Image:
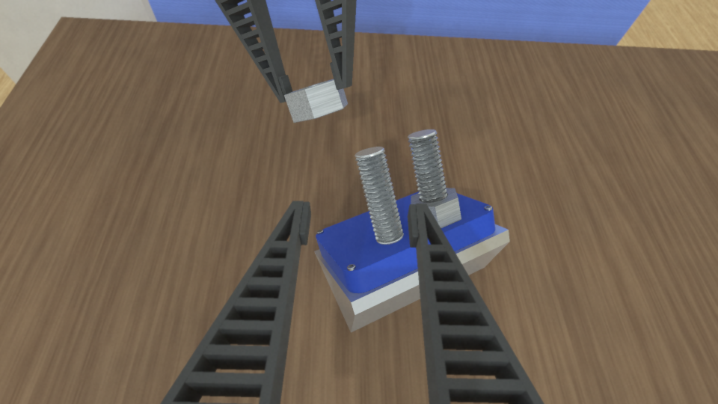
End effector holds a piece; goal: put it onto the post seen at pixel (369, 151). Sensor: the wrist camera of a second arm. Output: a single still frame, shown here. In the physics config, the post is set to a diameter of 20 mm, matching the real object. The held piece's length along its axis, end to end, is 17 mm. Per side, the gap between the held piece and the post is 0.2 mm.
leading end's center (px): x=321, y=113
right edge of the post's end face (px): x=382, y=147
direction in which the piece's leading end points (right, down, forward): [0.28, 0.89, 0.35]
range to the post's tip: 23.7 cm
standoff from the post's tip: 30 mm
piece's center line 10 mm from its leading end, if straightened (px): x=317, y=97
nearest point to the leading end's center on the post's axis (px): x=357, y=104
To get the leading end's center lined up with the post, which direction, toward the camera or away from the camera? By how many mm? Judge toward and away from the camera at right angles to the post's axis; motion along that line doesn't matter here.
Hard to tell from this view: probably between 8 mm toward and 5 mm away. I'd look again from closer, or from another side.
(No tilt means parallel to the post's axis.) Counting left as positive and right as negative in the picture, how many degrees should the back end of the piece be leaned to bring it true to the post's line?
-2°
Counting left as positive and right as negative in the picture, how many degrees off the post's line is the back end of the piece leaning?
2°
